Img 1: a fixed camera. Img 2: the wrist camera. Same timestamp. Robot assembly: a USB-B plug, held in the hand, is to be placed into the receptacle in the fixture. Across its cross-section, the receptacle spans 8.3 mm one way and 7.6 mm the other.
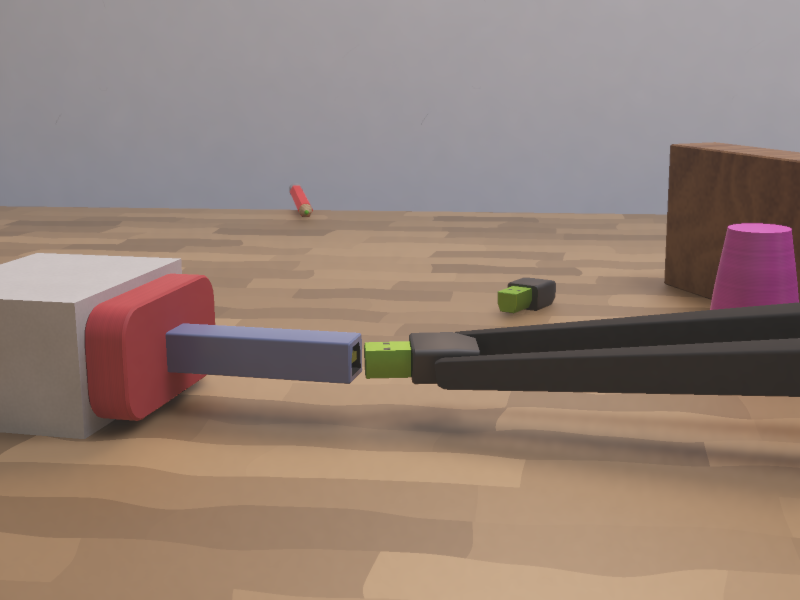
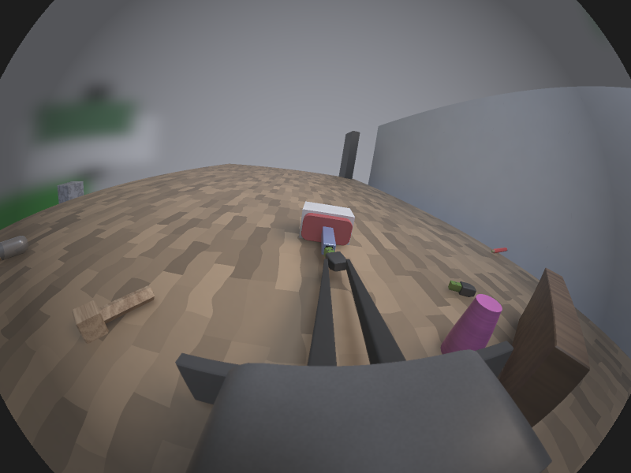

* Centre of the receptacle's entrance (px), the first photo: [356, 358]
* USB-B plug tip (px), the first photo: [364, 359]
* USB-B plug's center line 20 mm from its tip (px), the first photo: [441, 357]
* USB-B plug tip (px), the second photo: [327, 250]
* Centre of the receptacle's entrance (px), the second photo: [328, 249]
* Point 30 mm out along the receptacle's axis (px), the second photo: [330, 265]
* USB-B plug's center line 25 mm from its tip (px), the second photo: [338, 264]
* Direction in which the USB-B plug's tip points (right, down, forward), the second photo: [-0.29, -0.37, 0.88]
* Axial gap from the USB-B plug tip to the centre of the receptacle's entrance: 0.3 cm
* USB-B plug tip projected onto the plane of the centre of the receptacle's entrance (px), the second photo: [327, 249]
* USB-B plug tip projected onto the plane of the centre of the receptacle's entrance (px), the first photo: [355, 358]
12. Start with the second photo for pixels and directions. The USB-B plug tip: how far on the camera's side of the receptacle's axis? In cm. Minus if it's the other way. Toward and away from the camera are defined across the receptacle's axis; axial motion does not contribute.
0.0
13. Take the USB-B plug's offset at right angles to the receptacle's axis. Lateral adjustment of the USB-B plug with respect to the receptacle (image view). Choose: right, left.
Right
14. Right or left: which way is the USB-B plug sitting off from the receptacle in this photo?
left
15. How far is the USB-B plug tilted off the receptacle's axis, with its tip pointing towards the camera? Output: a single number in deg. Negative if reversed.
5
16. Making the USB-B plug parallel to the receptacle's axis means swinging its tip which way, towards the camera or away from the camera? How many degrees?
Away, 5°
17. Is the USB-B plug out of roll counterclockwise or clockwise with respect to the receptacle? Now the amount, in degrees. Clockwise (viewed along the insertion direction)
Counterclockwise, 9°
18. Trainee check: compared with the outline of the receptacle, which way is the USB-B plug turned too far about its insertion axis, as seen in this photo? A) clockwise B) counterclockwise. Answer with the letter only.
B
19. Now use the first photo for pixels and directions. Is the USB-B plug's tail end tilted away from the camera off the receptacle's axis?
Yes
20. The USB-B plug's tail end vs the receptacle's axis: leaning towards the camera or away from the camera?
Away
